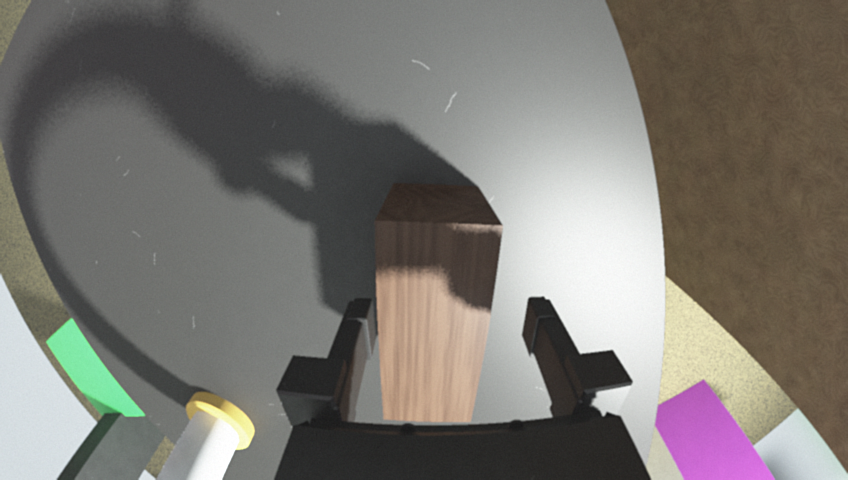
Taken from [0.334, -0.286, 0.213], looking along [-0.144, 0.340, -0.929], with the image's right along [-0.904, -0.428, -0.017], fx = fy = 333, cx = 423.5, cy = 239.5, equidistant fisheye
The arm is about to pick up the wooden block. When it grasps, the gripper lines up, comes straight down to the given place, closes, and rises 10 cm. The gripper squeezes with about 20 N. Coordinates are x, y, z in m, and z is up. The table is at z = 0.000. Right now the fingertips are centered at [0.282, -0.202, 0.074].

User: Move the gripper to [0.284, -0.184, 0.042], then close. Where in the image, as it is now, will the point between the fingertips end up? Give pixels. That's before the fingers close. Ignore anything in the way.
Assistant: [431, 309]

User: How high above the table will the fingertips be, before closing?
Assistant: 0.042 m

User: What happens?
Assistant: It's held firmly, and lifts cleanly.

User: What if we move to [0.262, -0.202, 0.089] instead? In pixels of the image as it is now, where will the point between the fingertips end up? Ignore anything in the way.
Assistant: [488, 349]

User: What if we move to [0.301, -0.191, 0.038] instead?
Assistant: [411, 286]

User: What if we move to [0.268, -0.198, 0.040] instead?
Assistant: [465, 299]

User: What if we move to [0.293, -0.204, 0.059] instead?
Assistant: [433, 292]
